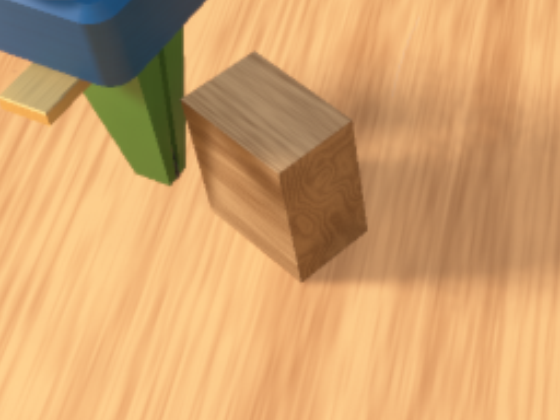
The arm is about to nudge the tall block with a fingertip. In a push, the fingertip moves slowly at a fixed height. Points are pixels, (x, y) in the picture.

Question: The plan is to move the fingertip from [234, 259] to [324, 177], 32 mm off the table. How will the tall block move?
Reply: It slides, and turns counterclockwise by about 45° (seen from above).
